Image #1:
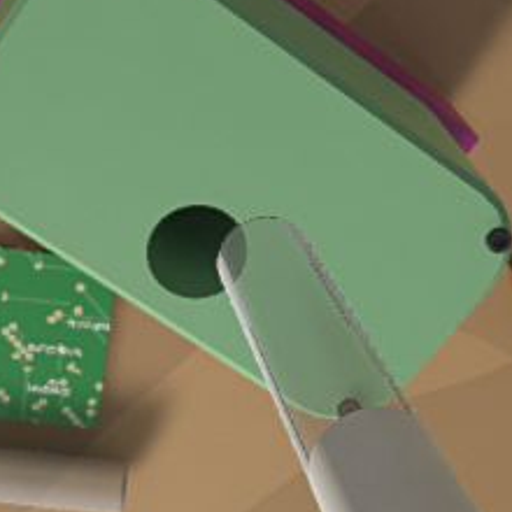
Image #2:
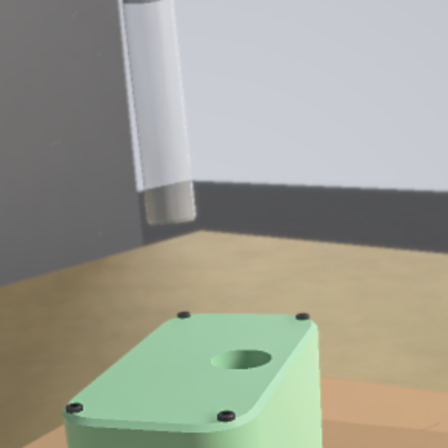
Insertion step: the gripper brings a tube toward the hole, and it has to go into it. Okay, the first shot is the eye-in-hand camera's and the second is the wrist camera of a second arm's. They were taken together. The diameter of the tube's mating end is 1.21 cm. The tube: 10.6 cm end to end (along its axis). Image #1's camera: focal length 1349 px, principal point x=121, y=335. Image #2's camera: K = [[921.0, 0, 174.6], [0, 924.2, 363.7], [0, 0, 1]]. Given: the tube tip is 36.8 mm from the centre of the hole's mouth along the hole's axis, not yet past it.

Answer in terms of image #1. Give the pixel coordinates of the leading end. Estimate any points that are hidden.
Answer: x=262, y=257
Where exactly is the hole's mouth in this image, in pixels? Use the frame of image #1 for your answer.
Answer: x=196, y=252
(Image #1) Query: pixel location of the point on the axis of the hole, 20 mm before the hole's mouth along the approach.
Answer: x=204, y=303
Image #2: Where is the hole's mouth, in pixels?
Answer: x=241, y=359
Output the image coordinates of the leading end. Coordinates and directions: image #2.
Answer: x=171, y=221
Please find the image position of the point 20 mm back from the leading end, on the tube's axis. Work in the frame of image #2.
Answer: x=162, y=139
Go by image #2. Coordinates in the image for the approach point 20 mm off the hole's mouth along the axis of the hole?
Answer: x=236, y=284
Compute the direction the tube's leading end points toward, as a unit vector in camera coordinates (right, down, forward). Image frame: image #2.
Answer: [0.11, 0.97, 0.23]
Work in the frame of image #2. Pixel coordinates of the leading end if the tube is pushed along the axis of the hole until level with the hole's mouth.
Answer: x=184, y=361
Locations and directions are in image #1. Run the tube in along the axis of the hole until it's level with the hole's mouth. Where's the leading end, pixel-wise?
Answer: x=238, y=169
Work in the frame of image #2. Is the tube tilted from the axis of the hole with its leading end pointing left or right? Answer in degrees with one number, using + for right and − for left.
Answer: 1
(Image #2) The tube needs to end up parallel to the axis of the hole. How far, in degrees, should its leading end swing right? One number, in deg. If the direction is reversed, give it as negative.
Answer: -1
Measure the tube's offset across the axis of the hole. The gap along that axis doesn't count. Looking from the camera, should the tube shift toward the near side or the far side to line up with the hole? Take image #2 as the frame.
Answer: Near side
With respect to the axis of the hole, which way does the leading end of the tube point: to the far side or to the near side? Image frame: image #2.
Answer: Near side
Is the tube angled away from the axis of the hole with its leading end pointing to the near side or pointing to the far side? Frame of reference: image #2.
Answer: Near side
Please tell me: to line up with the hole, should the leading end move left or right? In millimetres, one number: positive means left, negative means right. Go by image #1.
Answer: 9
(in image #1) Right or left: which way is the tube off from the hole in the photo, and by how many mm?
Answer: Right, 9 mm
